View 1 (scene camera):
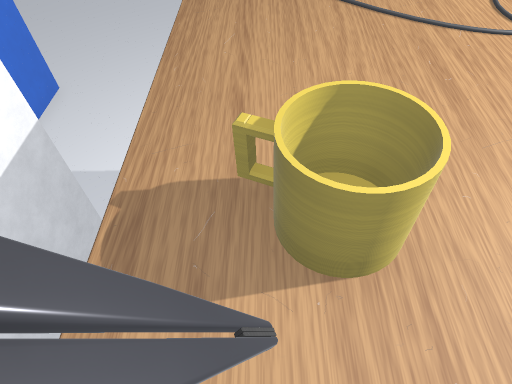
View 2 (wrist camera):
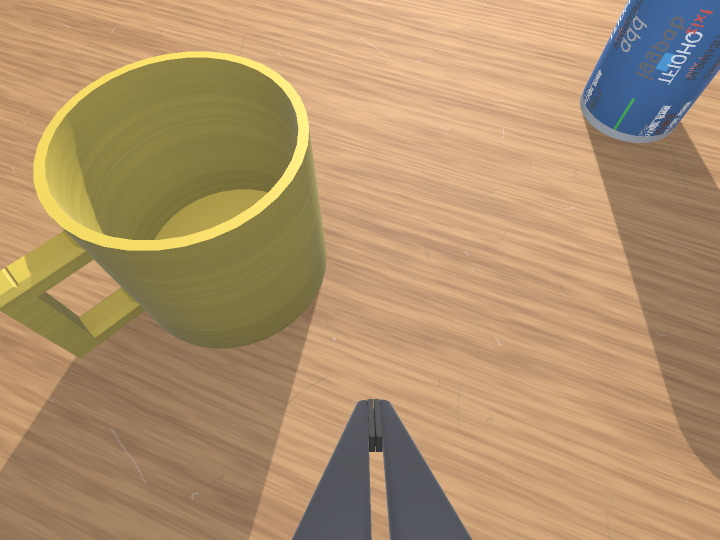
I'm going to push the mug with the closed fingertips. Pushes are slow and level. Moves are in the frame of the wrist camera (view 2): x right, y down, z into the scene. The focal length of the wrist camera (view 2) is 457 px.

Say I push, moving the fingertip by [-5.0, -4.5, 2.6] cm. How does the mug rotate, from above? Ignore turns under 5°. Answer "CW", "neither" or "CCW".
neither

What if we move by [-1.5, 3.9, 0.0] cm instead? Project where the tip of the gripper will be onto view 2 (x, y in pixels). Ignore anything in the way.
[328, 522]

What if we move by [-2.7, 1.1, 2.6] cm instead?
[302, 415]
